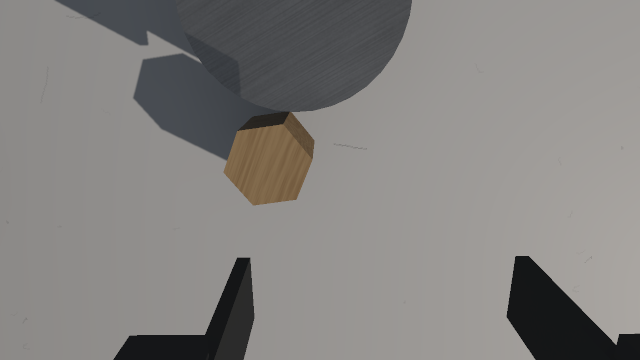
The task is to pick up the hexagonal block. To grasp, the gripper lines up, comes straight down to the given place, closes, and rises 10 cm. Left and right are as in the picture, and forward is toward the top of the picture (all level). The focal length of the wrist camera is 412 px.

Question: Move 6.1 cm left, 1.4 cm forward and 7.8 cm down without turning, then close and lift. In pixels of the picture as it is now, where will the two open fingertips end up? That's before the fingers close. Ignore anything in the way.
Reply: (143, 161) and (299, 160)

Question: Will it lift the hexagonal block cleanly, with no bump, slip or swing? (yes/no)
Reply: no
